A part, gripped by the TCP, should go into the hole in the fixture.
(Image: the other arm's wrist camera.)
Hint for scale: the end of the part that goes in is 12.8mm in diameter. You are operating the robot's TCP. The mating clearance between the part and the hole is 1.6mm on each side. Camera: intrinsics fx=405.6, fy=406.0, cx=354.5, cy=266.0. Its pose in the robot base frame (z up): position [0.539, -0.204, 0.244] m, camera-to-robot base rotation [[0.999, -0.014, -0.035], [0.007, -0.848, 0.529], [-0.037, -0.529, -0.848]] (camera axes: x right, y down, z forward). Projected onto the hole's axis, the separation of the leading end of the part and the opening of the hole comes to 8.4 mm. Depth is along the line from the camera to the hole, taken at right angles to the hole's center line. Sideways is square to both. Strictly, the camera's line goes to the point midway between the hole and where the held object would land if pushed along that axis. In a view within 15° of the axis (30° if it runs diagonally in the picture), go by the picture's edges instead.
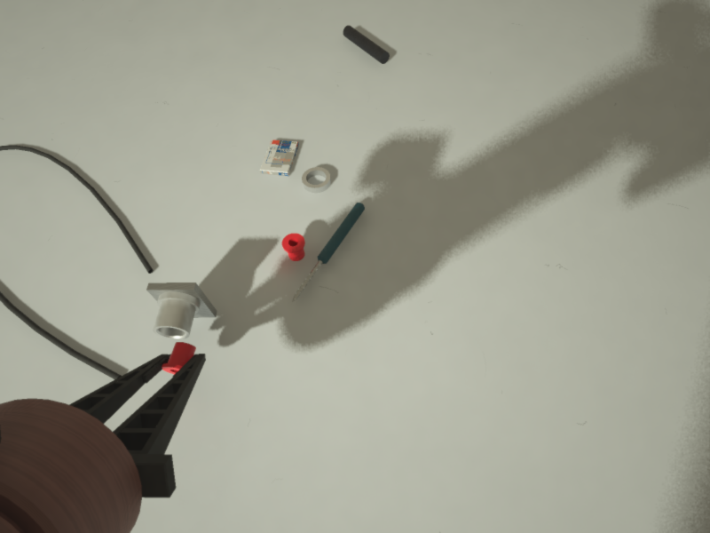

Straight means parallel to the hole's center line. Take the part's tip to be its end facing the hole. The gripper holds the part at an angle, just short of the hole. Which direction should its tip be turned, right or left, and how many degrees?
Left, 7 degrees

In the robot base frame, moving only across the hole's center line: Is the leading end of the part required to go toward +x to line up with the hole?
no

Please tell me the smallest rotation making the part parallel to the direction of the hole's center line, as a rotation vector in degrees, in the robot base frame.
[0, 0, 8]

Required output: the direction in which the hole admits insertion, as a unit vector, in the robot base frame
[0.00, 1.00, 0.00]

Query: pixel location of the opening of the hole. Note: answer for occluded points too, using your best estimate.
(171, 332)

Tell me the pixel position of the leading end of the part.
(185, 345)

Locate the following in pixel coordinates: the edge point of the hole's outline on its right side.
(184, 335)

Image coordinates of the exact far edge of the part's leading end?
(185, 348)

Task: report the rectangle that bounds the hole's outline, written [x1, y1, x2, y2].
[157, 327, 184, 337]

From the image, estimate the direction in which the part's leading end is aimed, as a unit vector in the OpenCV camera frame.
[0.14, -0.84, 0.52]

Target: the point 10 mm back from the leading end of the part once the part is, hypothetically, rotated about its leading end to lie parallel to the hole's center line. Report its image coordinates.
(182, 361)

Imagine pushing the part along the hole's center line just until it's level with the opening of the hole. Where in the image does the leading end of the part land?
(188, 333)
